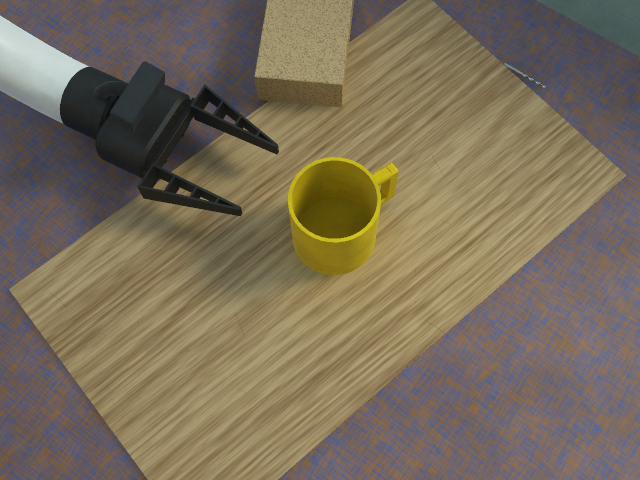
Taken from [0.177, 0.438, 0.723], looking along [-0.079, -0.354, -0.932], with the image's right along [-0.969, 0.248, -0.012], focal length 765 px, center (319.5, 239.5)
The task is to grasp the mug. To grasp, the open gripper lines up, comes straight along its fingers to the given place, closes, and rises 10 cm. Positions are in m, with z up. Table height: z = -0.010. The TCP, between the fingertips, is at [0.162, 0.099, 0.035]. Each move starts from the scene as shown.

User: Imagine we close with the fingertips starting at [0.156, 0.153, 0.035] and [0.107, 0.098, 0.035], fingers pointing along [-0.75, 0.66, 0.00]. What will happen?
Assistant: The fingers miss it, and close on air.

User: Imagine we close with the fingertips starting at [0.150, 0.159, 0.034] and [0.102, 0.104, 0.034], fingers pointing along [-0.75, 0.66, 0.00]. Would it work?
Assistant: No.
